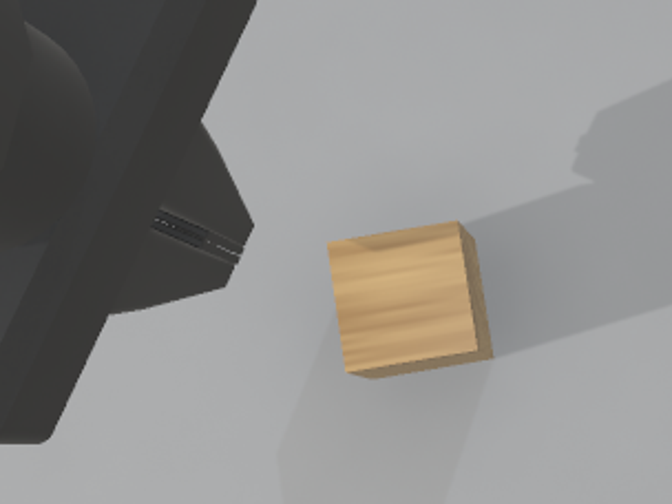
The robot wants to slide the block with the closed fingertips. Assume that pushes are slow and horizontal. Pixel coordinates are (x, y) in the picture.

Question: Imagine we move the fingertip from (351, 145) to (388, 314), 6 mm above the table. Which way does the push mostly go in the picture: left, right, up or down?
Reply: down

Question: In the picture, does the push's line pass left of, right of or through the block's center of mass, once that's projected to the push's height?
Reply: Left of it

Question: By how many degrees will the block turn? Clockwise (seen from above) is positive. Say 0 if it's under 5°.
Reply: -57
